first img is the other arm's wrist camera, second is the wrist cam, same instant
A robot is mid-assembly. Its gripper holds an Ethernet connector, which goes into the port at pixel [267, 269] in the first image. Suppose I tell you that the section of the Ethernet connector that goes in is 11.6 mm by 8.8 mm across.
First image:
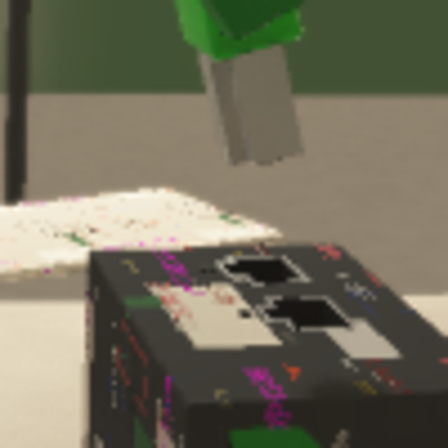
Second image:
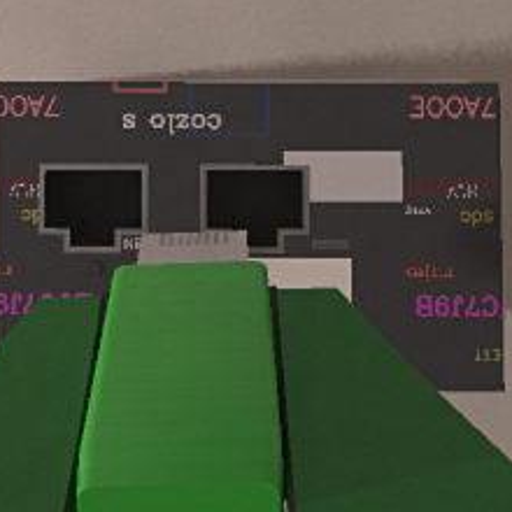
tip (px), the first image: [266, 150]
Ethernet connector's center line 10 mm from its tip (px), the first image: [250, 77]
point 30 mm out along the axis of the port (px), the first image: [278, 57]
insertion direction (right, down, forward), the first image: [-0.04, 0.99, 0.15]
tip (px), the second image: [195, 259]
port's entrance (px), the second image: [93, 199]
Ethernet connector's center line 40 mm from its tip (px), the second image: [186, 441]
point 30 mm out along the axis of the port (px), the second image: [58, 220]
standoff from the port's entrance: 20.1 mm
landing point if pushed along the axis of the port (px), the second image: [203, 241]
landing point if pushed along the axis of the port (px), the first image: [258, 299]
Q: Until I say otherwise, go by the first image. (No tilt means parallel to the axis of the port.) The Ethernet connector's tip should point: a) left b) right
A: a
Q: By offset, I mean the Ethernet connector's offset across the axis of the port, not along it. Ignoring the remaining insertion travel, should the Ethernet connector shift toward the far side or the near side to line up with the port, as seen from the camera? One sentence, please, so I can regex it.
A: It should shift toward the far side.
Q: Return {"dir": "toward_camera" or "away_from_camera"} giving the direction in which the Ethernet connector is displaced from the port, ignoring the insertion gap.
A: {"dir": "toward_camera"}
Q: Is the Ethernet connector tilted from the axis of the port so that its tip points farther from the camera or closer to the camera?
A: farther
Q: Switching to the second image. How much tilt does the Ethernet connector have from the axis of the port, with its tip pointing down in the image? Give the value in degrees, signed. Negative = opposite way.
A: -15
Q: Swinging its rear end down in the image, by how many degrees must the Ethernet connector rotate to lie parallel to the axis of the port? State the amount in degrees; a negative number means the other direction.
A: -15
